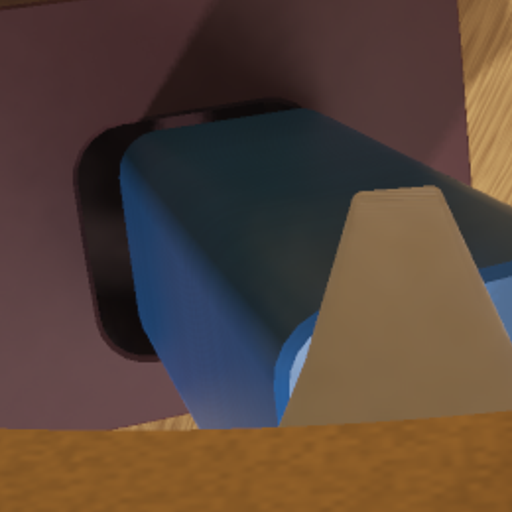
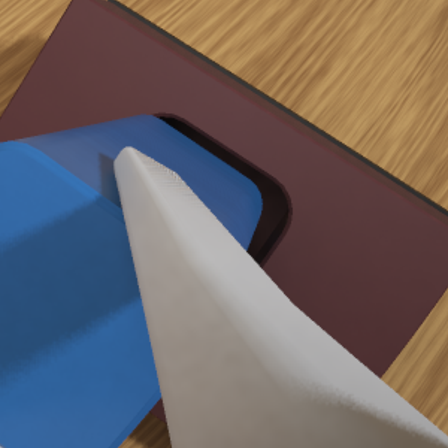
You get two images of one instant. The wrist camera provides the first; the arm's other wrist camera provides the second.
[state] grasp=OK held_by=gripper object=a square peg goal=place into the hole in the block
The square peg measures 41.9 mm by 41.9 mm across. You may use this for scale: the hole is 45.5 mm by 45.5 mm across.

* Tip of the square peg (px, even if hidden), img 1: x=238, y=227
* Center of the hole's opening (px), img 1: x=209, y=232
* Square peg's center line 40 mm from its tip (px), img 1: x=310, y=298
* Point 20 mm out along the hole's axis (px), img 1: x=239, y=265
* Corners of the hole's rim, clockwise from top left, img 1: x=71, y=133, x=312, y=95, x=335, y=317, x=109, y=366
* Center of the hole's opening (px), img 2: x=177, y=226
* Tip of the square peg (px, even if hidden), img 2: x=158, y=217
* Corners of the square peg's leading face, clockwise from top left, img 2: x=137, y=108, x=268, y=196, x=177, y=322, x=54, y=233
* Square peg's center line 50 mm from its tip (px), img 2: x=108, y=260
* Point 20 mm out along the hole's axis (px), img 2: x=162, y=242
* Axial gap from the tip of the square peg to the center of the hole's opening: 1.1 mm
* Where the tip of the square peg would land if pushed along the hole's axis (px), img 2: x=159, y=216
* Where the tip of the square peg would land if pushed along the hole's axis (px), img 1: x=236, y=225
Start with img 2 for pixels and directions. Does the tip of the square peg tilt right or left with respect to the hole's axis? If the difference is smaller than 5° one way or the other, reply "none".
none
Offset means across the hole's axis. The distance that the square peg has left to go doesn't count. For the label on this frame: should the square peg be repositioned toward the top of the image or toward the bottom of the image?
Bottom
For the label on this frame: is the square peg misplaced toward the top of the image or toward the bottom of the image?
Top
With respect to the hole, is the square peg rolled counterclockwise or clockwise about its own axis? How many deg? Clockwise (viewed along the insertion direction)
Clockwise, 1°
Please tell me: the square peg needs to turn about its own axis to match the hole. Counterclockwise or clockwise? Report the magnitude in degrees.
Counterclockwise, 1°
